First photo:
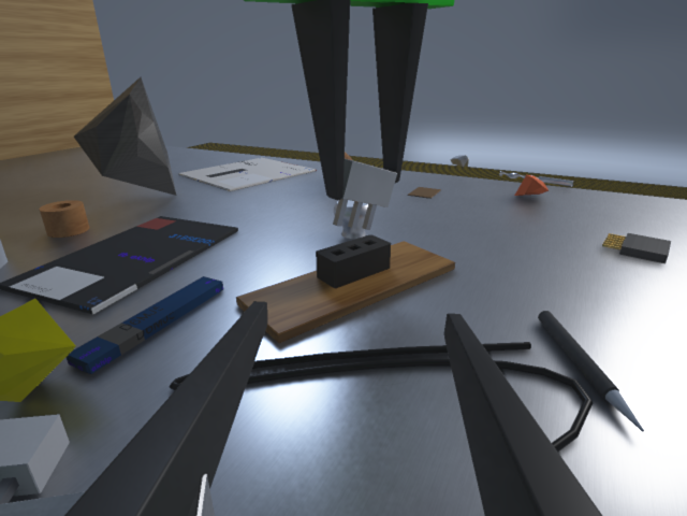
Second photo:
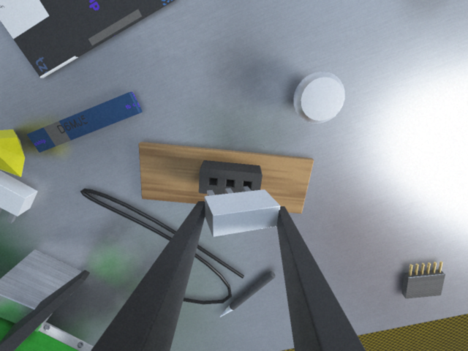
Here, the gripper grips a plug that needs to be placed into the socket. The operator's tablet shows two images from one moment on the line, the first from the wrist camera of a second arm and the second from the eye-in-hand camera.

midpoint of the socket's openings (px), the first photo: [354, 247]
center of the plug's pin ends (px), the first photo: [352, 227]
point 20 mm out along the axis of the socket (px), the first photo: [354, 215]
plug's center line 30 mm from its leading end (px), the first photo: [365, 176]
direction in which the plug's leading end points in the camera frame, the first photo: [-0.25, 0.95, 0.20]
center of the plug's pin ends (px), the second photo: [227, 190]
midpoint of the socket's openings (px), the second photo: [229, 183]
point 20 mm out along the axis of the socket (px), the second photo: [228, 197]
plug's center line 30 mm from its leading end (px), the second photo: [243, 214]
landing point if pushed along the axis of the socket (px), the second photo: [228, 182]
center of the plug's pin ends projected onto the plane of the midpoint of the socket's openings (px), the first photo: [352, 247]

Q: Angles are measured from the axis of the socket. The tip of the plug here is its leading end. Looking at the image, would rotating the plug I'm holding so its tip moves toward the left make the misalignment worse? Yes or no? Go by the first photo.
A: Yes

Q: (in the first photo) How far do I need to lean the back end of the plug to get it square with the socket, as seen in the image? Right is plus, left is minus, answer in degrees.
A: -14°

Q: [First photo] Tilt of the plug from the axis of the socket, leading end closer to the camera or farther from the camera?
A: closer

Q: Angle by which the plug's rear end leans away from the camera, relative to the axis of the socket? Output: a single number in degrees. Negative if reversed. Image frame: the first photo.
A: 13
